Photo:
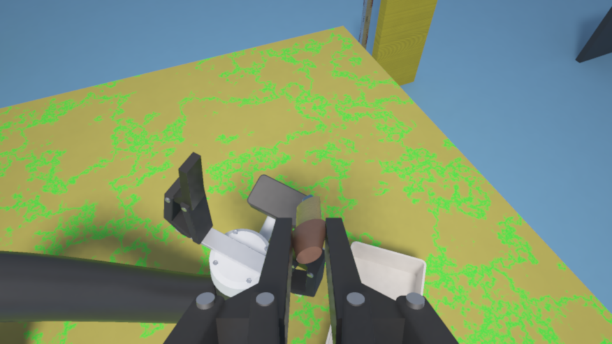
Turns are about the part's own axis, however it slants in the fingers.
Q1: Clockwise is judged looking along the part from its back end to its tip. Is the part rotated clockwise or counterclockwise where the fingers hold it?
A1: counterclockwise

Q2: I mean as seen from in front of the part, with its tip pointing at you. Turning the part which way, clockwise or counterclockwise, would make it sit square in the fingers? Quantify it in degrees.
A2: 31° counterclockwise
